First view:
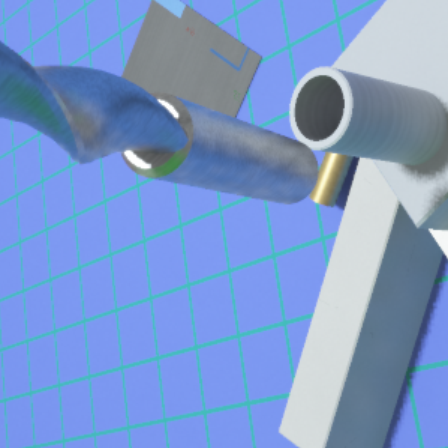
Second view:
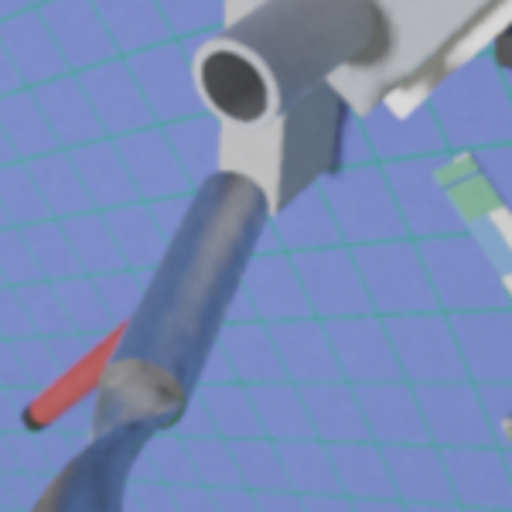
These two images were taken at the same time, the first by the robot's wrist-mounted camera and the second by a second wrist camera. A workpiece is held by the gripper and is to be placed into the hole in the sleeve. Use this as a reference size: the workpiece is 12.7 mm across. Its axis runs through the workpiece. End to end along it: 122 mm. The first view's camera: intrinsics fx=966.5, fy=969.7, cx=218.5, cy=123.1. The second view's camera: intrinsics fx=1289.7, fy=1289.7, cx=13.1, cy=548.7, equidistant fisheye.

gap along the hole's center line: 12.7 mm
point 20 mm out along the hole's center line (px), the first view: [250, 94]
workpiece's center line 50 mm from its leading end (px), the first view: [166, 138]
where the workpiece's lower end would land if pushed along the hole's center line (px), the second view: [275, 163]
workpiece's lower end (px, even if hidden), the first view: [290, 172]
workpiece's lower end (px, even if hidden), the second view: [234, 199]
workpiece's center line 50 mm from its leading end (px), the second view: [149, 380]
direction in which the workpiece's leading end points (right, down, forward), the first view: [0.44, 0.15, 0.89]
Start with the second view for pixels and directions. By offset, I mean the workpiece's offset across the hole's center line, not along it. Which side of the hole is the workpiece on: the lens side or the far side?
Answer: the far side
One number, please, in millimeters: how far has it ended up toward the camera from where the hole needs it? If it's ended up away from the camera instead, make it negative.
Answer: -4.8 mm
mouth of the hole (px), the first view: [318, 108]
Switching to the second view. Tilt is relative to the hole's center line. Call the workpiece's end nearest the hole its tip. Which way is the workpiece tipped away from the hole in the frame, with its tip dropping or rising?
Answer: rising
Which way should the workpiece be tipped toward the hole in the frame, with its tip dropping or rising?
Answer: dropping
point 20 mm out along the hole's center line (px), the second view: [164, 141]
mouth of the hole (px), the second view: [234, 86]
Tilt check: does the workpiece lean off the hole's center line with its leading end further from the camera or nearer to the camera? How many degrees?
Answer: further, 18.3 degrees
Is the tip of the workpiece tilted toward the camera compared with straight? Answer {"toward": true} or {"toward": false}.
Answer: {"toward": false}
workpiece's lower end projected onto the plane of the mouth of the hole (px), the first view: [333, 177]
